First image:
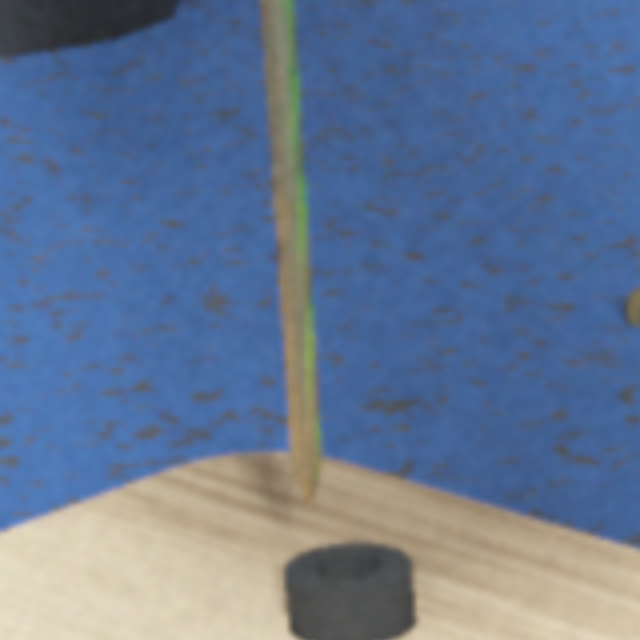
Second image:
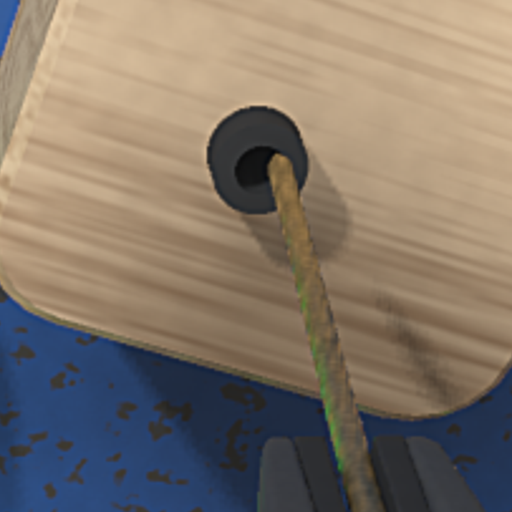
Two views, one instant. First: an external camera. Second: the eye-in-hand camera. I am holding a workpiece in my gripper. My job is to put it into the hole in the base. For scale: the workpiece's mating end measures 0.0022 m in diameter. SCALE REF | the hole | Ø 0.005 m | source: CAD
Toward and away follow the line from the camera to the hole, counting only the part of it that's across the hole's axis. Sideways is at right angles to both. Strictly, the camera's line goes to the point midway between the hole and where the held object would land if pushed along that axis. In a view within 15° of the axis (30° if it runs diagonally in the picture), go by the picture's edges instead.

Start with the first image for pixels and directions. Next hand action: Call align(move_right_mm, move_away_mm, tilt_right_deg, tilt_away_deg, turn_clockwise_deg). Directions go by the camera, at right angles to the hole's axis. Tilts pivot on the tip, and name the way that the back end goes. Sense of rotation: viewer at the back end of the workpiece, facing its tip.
align(2.3, 3.4, -1, 4, 0)
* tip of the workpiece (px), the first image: [309, 505]
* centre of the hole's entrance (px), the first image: [348, 566]
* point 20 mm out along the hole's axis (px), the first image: [325, 297]
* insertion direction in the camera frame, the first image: [0.02, 0.86, 0.50]
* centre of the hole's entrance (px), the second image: [260, 170]
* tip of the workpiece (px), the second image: [276, 155]
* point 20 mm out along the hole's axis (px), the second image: [290, 261]
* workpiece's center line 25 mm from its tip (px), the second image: [304, 263]
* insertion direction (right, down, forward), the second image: [-0.02, -0.58, 0.81]
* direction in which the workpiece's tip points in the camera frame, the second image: [0.04, -0.54, 0.84]
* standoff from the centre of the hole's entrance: 6.2 mm
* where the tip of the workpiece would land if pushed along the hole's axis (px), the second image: [267, 129]
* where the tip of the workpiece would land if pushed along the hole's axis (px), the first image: [317, 586]
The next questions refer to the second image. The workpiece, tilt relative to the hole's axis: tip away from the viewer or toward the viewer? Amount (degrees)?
4° away
